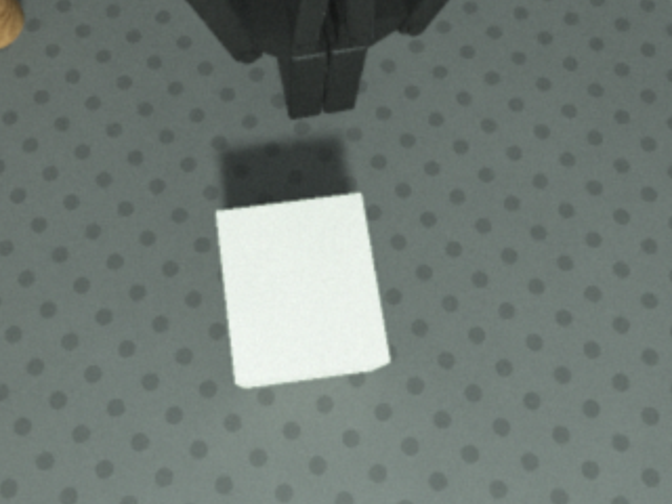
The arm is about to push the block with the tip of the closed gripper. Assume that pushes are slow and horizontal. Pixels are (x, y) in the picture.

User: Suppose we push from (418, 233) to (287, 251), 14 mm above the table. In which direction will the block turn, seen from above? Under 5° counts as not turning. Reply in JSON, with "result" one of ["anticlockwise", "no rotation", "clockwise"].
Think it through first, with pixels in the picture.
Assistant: In the picture, it goes mostly left.
The center of mass is at (299, 296).
The push's line passes above the center of mass.
Pushing left, above the center of mass, turns it counterclockwise.
Answer: {"result": "anticlockwise"}
